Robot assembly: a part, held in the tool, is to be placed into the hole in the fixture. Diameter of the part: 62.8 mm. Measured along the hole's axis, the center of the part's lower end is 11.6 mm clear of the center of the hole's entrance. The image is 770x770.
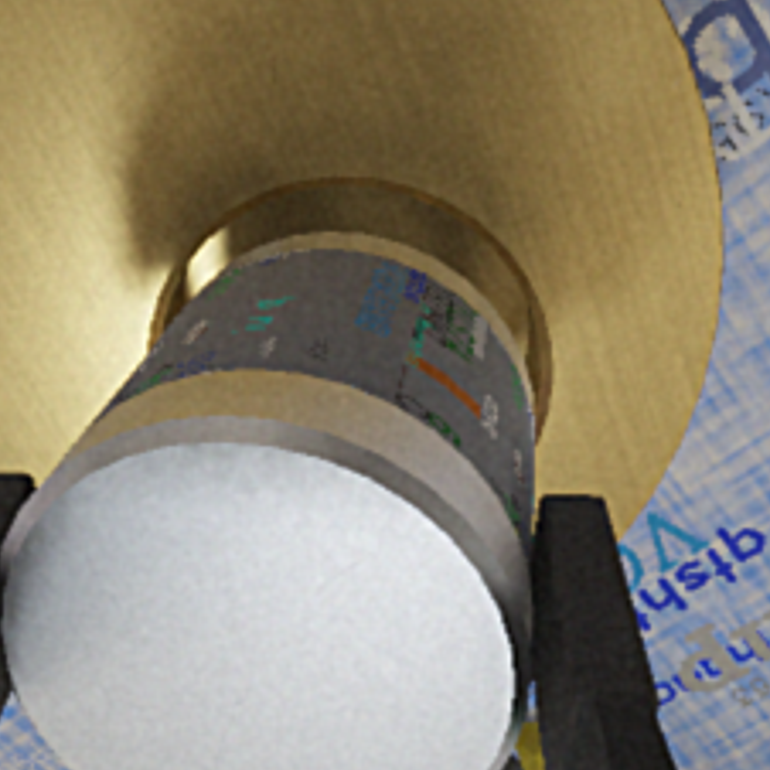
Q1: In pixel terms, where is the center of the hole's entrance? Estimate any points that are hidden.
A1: [348, 385]
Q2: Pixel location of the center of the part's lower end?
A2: [344, 418]
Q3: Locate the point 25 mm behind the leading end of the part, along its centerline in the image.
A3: [320, 487]
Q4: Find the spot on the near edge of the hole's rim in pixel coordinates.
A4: [371, 191]
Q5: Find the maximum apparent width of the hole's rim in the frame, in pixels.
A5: 385 px
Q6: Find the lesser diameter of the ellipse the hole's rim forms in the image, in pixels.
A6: 353 px
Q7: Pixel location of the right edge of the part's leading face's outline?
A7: [518, 446]
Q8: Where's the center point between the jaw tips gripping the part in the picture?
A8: [287, 547]
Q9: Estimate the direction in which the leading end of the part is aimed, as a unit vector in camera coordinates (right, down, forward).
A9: [0.13, -0.53, 0.84]
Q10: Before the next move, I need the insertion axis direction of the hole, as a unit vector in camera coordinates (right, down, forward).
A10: [0.04, -0.56, 0.83]
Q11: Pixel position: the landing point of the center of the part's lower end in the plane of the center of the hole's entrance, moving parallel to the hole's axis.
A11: [348, 388]
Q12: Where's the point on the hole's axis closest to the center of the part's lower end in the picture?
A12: [345, 414]
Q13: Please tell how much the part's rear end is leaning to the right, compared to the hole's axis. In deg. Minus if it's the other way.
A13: -6
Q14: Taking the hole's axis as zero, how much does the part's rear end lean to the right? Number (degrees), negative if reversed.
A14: -6
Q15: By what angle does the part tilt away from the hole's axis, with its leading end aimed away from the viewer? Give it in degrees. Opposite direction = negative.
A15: 1
